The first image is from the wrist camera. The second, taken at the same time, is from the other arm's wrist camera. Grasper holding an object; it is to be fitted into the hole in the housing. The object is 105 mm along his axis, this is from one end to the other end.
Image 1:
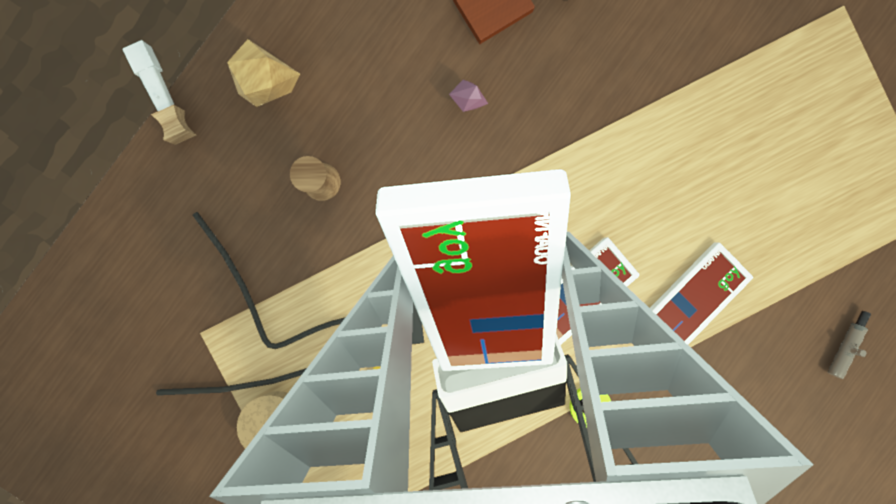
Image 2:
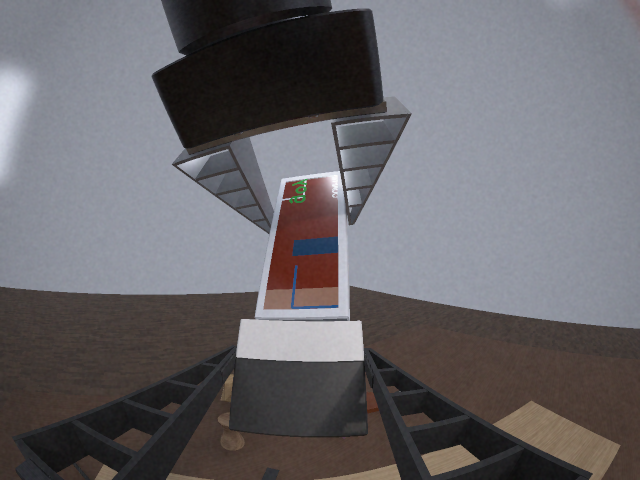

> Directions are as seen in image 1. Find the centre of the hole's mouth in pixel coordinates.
(497, 362)
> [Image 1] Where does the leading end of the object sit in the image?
(495, 357)
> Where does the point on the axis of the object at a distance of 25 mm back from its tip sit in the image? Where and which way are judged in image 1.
(492, 332)
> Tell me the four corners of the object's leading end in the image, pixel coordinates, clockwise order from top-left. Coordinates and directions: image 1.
(443, 352), (548, 345), (550, 362), (443, 369)
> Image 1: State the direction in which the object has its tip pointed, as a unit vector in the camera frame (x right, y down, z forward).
[0.13, 0.56, 0.82]
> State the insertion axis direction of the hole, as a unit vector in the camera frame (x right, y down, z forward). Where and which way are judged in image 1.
[0.17, 0.58, 0.79]
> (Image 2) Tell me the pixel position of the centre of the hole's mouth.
(301, 327)
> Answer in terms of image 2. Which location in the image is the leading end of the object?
(301, 322)
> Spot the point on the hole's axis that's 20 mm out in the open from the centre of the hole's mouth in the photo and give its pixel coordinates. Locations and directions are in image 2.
(302, 291)
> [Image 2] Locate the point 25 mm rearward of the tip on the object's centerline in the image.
(304, 277)
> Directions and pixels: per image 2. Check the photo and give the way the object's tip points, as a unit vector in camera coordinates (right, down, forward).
[-0.04, 0.80, -0.60]
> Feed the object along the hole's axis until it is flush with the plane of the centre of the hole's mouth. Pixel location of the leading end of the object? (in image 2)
(300, 328)
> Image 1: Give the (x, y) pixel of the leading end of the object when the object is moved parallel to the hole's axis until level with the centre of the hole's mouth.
(496, 360)
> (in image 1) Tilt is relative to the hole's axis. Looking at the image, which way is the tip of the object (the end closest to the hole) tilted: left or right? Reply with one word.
left
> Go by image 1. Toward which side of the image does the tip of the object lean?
Left
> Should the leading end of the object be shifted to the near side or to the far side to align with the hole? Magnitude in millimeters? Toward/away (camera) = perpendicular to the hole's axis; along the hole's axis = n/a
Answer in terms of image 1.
0.9 mm to the near side
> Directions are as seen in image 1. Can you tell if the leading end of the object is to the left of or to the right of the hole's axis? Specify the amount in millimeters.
0.3 mm left
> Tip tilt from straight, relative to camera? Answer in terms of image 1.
3° away from the camera.
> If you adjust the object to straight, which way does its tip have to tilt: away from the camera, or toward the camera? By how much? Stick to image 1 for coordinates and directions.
Toward the camera, 3 degrees
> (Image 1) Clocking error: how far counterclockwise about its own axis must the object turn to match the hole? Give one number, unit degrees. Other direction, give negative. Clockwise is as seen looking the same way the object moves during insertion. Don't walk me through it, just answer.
+11
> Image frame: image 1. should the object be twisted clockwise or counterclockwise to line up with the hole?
counterclockwise
